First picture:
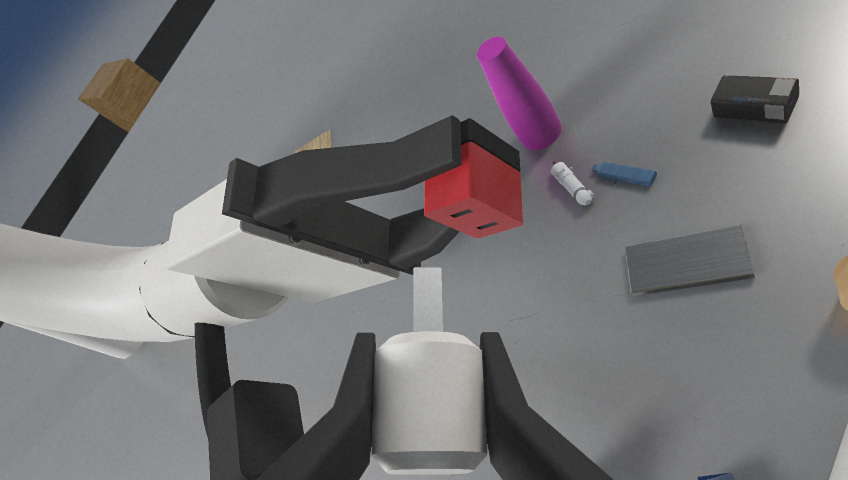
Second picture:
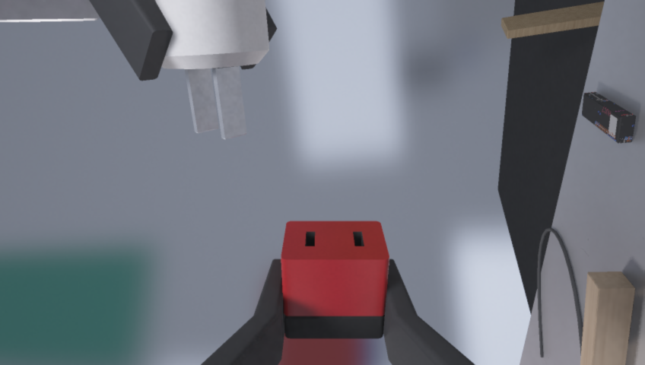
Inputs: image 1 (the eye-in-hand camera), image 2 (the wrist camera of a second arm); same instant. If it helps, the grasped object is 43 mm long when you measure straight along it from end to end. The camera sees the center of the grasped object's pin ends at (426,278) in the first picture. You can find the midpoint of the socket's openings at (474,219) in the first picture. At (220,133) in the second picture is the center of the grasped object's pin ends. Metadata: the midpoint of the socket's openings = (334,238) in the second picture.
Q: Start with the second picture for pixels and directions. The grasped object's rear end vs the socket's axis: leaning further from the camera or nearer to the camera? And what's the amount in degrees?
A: further, 5 degrees

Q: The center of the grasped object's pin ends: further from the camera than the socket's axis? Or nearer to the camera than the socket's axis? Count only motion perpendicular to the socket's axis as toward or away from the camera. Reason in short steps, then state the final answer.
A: The second picture: tip at (220,133), socket at (334,238)
The first picture: tip at (426,278), socket at (474,219)
Let g be the gap along the axis, d the offset away from the second picture's camera, and s the offset to the right in the second picture
s ≈ -28.0 mm
In the second picture it looks 25.8 mm out along the axis: 0.85 g + 0.53 d + 0.08 s = 25.8
In the first picture it looks 13.7 mm out along the axis: 0.92 g - 0.27 d + 0.28 s = 13.7
Solving: g = 26.5 mm, d = 10.4 mm
=> further

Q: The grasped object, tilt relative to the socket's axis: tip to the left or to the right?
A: right

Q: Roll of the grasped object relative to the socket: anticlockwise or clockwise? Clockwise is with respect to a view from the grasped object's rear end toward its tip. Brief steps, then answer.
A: Across its tip, its midline runs from (209,136) to (230,131)
Matched to the socket, that would run from (217,136) to (223,131)
So it's rolled about 44° clockwise
=> clockwise

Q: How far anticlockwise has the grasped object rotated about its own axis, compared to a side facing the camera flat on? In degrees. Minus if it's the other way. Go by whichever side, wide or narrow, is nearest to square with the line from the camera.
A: 31
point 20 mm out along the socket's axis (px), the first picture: (476,283)
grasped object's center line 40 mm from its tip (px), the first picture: (428,458)
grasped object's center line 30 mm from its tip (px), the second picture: (202,5)
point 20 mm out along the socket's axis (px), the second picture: (335,168)
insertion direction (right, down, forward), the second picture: [0.00, 0.91, 0.41]
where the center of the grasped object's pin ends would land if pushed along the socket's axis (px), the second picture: (230,224)
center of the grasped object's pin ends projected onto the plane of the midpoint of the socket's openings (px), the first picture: (428,179)

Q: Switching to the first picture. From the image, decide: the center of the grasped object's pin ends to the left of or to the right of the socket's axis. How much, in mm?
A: left, 12.9 mm

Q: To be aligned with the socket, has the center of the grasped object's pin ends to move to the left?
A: no
